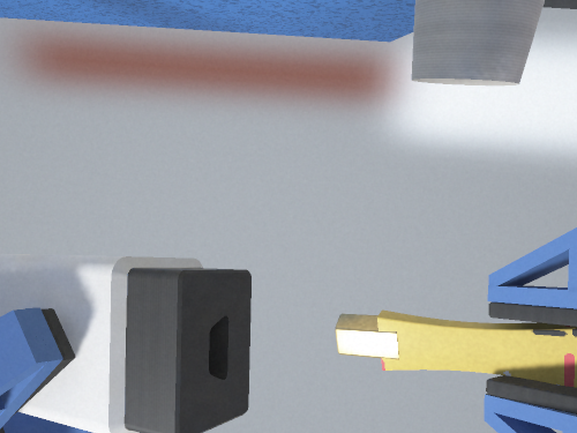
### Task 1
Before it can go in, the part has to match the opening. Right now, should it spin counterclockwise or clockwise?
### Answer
clockwise
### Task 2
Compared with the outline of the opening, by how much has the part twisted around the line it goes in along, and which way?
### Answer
Anticlockwise, 18°.
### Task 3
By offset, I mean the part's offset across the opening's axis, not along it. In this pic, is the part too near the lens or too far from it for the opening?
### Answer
Too far
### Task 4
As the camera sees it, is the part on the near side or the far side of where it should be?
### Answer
the far side
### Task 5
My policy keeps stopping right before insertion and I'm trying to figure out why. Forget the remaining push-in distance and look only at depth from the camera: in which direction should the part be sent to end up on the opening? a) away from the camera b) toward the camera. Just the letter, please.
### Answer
b
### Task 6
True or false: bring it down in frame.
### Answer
True
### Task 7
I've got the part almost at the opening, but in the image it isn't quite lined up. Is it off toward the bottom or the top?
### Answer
top
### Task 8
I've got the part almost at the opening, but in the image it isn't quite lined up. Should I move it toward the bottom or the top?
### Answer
bottom
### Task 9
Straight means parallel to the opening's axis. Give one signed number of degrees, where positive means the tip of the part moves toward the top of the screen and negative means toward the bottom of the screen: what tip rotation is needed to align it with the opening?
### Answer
2
